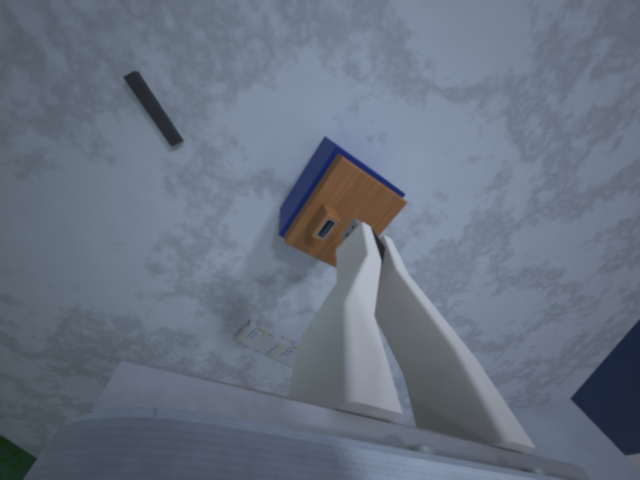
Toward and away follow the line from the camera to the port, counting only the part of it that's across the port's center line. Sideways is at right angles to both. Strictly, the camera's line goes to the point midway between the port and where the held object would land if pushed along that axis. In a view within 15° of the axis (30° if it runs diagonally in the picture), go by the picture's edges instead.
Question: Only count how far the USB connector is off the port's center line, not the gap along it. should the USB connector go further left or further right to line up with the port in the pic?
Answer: further left
